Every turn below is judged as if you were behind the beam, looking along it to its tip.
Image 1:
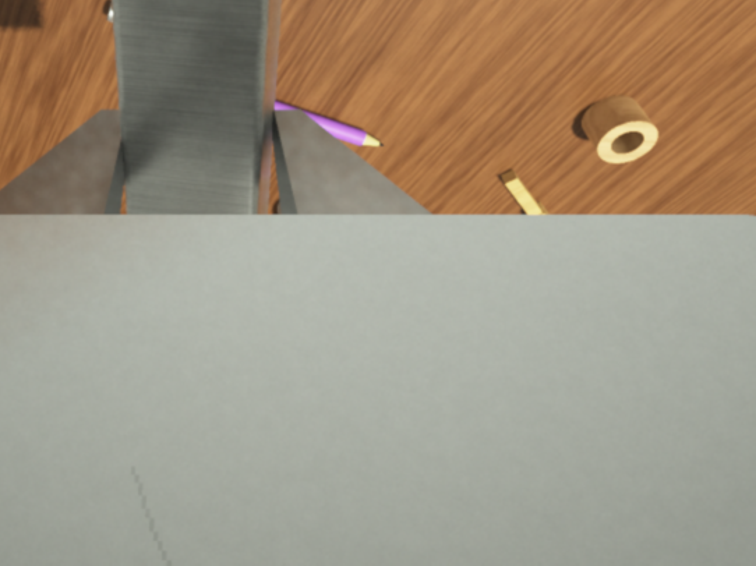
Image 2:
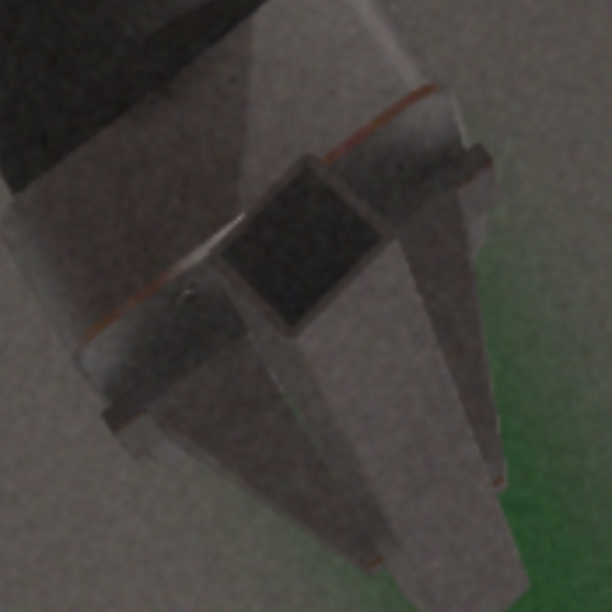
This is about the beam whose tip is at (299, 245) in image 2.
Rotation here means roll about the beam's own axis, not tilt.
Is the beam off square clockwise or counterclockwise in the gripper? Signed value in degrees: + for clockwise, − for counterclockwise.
+11
